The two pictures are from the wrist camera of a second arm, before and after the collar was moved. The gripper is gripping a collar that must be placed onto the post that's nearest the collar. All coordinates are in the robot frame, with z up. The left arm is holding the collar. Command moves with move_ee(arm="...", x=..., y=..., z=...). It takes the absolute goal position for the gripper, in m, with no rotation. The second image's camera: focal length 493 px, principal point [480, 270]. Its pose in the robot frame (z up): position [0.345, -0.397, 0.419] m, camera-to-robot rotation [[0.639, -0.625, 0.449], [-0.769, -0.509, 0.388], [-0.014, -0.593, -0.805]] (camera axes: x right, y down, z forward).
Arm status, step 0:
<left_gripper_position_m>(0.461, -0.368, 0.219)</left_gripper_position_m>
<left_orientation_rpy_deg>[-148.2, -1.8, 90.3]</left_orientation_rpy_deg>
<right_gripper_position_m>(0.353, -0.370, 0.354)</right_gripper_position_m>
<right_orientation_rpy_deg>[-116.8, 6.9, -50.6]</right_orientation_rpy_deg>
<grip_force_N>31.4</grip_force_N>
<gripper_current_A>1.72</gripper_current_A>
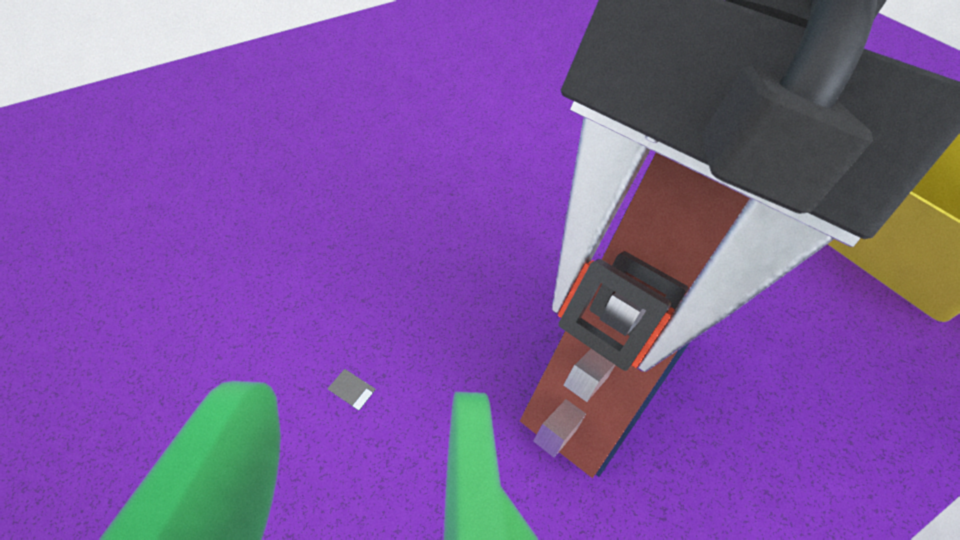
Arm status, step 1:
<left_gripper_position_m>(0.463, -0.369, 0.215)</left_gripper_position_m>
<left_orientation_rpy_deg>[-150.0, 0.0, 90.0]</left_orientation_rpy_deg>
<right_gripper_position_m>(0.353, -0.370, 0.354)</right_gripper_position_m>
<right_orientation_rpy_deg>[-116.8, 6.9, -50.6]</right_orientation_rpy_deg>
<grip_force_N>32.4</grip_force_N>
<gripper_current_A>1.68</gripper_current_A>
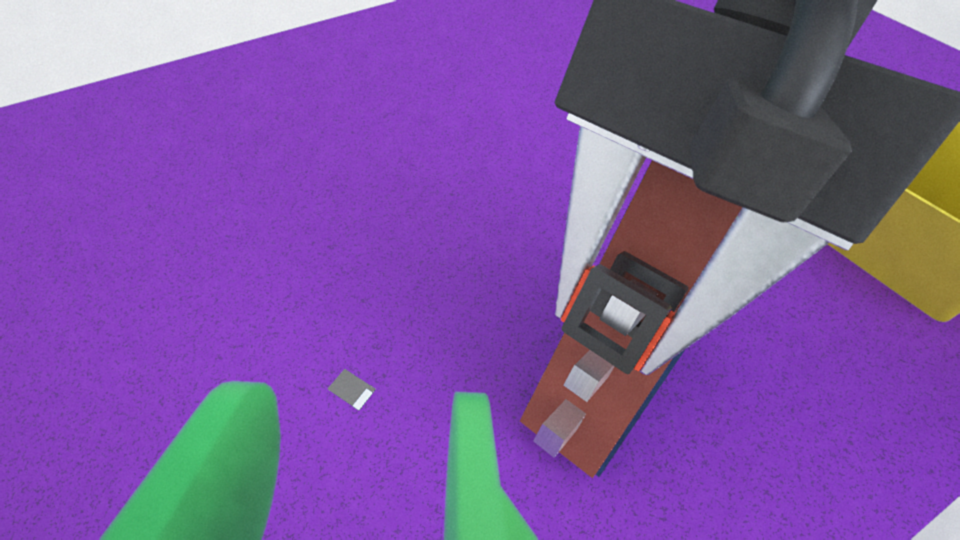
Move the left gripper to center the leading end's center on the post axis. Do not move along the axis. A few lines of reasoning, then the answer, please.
Now at (0.463, -0.369, 0.215)
Move by (-0.001, 0.000, -0.002)
x: 0.463 - 0.001 = 0.462
y: -0.369 + 0.000 = -0.369
z: 0.215 - 0.002 = 0.213
=> move_ee(arm="left", x=0.462, y=-0.369, z=0.213)
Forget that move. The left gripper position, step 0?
(0.461, -0.368, 0.219)
